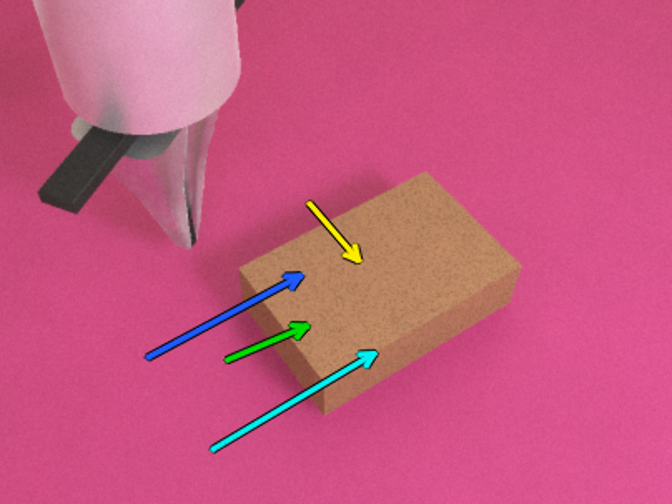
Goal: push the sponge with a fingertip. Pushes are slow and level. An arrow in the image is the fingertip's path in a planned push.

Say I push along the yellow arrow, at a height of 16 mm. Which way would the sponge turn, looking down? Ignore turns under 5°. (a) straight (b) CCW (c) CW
a
